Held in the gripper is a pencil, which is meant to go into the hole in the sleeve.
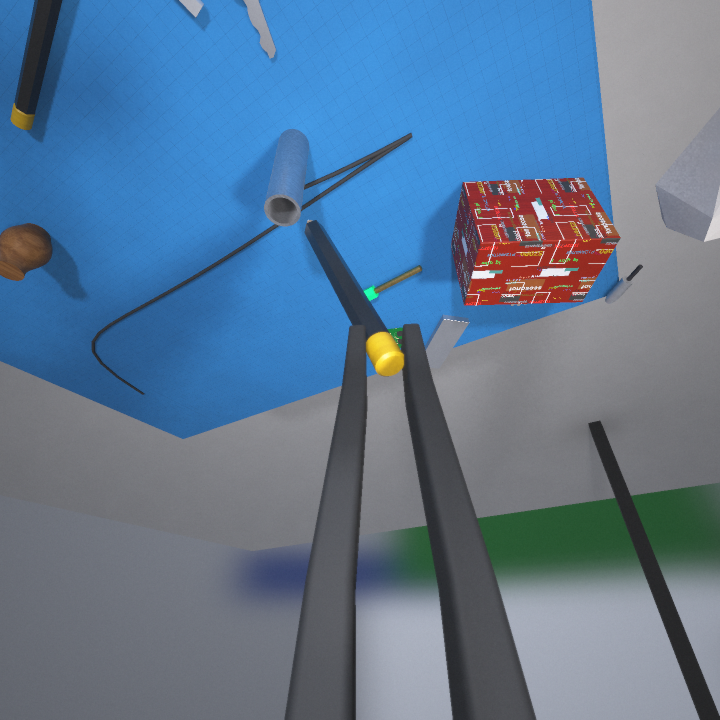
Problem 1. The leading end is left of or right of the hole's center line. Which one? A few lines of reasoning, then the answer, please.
Leading end at [308, 220], hole at [282, 210]
Gap along the axis ≈ 10.6 mm
Pushed straight in, it lands at [309, 209]
Its miss has a component of 26.9 px right
Scale that way ≈ 1.75 px/mm
Offset = 26.9 / 1.75 = 15.4 mm
Final answer: right
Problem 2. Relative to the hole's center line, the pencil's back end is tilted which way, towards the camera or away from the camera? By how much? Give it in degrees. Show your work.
Leading end at [308, 220]
50 mm back along its center line: [330, 259]
If it were straight, that would be at [302, 282]
The difference has a component of 22.7 px towards the camera
At about 1.57 px/mm, that's 22.7 / 1.57 = 14.5 mm
Its back end leans asin(14.5 / 50) = 17° that way, so its leading end points away from the camera
Final answer: towards, 17°
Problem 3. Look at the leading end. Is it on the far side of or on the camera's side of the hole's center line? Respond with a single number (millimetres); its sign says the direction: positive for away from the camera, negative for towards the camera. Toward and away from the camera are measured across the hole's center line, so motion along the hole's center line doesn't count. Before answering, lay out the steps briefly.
Leading end at [308, 220], hole at [282, 210]
Gap along the axis ≈ 10.6 mm
Pushed straight in, it lands at [309, 209]
Its miss has a component of 7.0 px towards the camera
Scale that way ≈ 1.49 px/mm
Offset = 7.0 / 1.49 = 4.7 mm
Final answer: -4.7
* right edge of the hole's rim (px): [297, 214]
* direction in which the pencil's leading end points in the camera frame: [-0.30, -0.62, 0.72]
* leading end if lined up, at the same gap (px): [280, 221]
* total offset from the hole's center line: 16.0 mm
